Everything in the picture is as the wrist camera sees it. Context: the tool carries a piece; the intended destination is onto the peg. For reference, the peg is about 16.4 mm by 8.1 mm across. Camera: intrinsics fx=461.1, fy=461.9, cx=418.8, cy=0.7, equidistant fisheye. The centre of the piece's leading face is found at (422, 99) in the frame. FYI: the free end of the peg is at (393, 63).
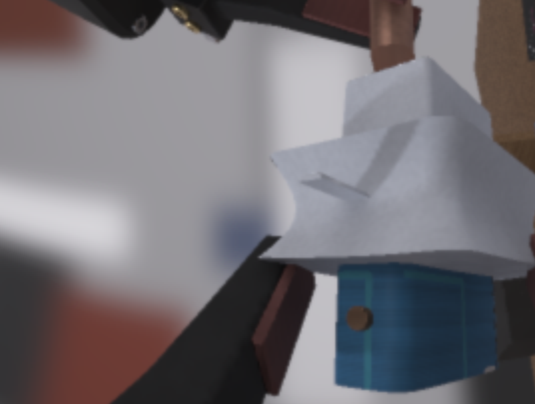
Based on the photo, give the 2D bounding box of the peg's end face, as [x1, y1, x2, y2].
[370, 44, 415, 79]
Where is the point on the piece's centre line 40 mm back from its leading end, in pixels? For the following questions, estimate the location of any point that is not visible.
(426, 333)
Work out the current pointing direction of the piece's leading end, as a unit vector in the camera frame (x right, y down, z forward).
[-0.01, -0.77, 0.64]
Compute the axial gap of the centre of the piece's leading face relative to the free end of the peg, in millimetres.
8.2 mm
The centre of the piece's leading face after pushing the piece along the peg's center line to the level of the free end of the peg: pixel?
(420, 57)
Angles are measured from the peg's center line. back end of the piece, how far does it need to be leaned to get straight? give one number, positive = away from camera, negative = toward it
+8°
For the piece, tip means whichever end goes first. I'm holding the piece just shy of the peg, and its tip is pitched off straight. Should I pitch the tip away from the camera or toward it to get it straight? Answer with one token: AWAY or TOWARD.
TOWARD
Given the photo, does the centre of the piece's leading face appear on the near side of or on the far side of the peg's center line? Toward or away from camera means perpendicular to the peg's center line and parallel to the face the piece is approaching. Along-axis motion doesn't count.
near side
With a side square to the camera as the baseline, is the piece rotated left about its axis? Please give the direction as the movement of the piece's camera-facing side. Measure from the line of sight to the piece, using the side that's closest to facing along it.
yes
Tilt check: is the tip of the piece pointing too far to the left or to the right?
right
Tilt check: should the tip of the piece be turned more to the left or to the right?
left
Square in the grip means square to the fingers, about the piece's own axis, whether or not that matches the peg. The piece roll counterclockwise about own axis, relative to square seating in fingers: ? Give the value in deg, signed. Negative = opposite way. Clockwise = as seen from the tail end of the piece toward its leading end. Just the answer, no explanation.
30
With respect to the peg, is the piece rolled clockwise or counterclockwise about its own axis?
counterclockwise
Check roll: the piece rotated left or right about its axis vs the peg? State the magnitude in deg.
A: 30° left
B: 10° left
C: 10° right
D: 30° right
A
